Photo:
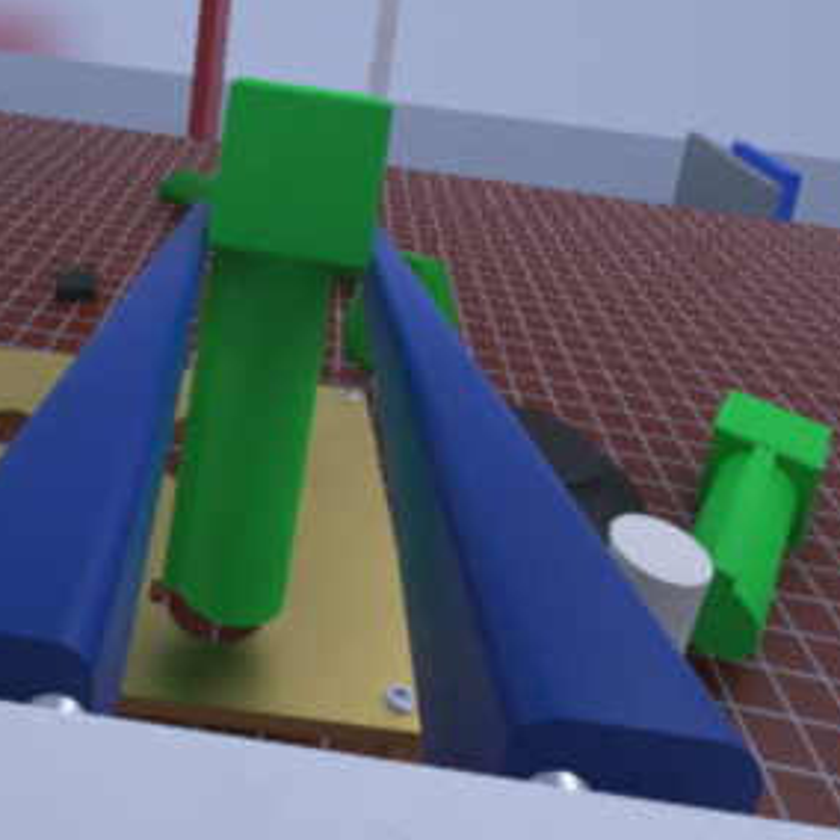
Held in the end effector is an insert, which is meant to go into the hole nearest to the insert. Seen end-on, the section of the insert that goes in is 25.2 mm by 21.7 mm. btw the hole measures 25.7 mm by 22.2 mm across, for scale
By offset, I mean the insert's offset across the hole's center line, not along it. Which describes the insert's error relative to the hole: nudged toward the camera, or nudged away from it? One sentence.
It's nudged toward the camera.
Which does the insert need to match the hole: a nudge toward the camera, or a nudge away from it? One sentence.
It needs a nudge away from the camera.
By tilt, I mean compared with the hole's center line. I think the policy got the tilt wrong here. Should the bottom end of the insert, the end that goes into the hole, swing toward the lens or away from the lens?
away
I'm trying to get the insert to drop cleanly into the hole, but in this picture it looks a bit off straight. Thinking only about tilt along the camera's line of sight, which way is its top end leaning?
Away from the camera
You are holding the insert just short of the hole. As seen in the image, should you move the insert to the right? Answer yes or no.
No
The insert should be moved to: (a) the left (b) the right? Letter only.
a
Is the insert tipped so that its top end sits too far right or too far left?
right
